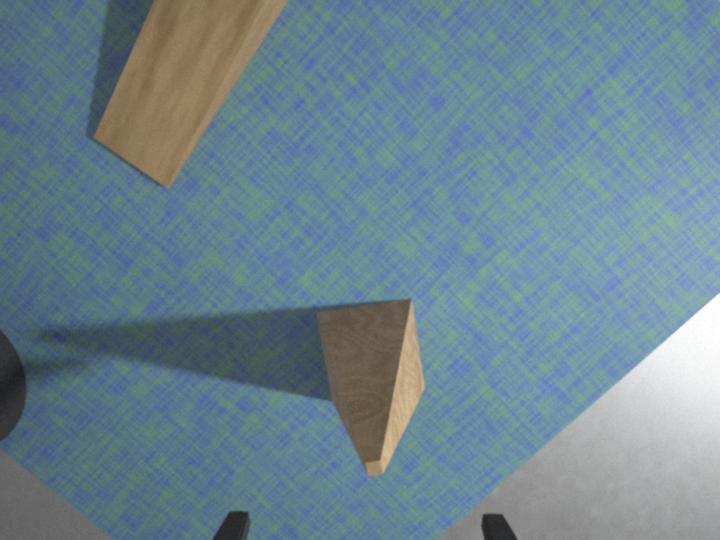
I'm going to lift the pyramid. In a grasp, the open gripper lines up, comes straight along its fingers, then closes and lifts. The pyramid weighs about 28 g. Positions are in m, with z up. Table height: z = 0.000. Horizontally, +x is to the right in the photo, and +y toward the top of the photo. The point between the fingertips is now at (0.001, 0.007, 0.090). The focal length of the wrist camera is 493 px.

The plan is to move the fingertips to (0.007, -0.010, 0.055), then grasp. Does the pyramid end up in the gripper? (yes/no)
no

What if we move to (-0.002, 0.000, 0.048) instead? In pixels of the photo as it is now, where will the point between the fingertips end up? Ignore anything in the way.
(357, 450)

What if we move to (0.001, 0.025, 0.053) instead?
(365, 384)

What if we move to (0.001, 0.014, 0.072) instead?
(365, 450)
